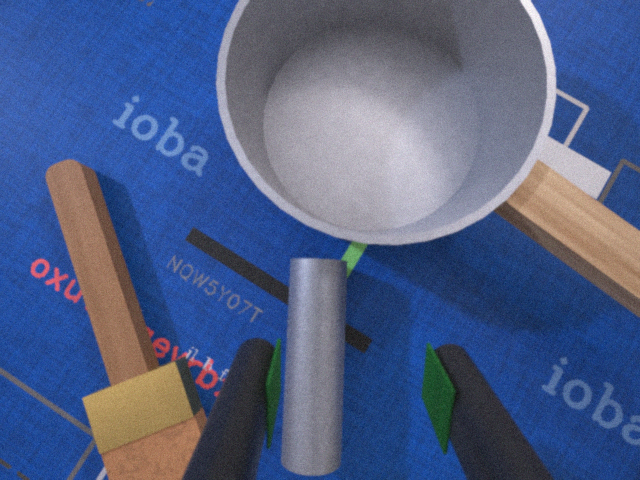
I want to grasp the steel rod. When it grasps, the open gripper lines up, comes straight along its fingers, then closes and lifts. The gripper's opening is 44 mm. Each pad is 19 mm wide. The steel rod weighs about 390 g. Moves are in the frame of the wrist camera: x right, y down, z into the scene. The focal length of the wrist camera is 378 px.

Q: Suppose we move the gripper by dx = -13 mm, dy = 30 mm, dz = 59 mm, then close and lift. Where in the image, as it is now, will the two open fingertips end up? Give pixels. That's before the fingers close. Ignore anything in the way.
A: (264, 388) and (359, 391)

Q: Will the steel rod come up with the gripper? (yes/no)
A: yes

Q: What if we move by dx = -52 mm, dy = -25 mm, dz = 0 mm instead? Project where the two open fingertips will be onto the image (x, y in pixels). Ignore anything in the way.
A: (113, 285) and (256, 289)

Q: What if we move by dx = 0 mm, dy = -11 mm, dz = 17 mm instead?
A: (286, 317) and (410, 320)

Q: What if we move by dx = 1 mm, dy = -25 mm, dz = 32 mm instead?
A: (293, 275) and (405, 278)

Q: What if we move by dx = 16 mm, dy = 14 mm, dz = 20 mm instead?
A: (332, 386) and (454, 389)

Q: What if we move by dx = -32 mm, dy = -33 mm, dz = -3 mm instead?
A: (173, 258) and (319, 262)

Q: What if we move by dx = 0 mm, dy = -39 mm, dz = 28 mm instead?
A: (288, 238) and (403, 241)
